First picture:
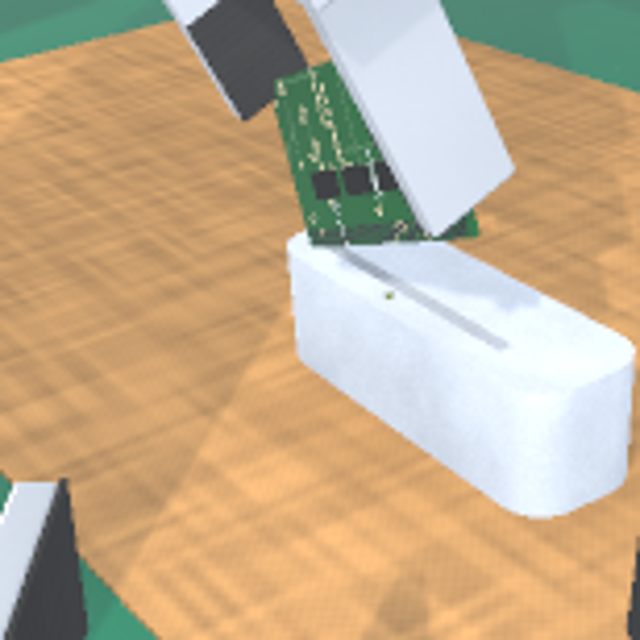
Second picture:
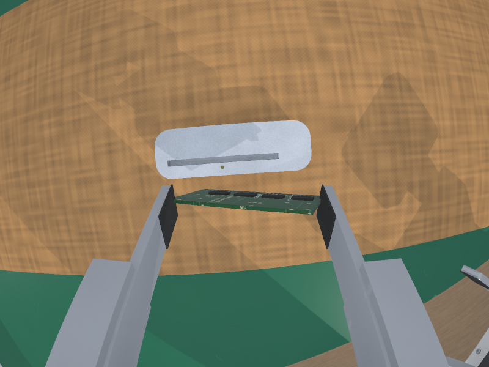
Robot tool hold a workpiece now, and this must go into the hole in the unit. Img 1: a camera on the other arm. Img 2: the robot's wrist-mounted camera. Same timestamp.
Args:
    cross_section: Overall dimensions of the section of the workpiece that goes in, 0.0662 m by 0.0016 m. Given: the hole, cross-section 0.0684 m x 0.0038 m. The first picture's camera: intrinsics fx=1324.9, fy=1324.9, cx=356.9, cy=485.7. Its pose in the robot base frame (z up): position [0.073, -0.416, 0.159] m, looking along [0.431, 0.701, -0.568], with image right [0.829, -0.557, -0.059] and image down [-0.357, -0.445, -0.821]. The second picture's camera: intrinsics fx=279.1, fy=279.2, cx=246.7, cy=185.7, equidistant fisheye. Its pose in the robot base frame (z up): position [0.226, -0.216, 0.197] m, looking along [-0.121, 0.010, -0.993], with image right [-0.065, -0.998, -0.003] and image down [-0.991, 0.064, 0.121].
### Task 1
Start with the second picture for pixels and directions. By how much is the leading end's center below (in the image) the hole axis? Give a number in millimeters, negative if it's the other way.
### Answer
17.2
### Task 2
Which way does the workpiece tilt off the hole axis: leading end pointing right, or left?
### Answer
right
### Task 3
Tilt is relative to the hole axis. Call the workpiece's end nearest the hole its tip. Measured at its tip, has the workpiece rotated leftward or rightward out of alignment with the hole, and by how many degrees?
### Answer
Rightward, 21°
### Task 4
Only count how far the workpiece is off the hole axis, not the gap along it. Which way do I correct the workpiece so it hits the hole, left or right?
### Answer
left
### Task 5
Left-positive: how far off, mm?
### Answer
-21.9 mm
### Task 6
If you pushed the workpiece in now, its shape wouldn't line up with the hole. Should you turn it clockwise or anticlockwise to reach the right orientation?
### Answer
Turn it anticlockwise.
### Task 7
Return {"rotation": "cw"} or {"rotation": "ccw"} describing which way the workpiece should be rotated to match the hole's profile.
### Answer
{"rotation": "ccw"}
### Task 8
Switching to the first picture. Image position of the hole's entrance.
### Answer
[407, 290]
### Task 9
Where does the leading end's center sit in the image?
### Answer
[386, 243]
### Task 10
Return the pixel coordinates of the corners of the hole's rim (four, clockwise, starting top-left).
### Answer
[316, 242], [329, 238], [513, 345], [499, 351]
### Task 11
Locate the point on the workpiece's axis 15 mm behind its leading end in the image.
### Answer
[366, 165]
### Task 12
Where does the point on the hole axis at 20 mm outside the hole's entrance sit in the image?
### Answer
[403, 203]
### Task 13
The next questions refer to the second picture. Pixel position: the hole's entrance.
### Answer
[221, 159]
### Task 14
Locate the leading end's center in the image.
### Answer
[259, 193]
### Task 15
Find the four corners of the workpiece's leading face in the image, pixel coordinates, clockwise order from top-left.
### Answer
[206, 188], [320, 195], [320, 198], [206, 191]
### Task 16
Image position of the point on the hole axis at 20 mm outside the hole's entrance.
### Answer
[218, 160]
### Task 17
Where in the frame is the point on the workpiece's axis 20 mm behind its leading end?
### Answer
[245, 200]
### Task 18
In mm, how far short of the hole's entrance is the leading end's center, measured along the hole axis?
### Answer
23.7 mm
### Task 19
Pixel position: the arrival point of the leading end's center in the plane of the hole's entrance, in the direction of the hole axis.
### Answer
[258, 187]
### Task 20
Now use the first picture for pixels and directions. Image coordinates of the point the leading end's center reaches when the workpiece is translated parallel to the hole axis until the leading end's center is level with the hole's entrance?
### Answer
[391, 352]
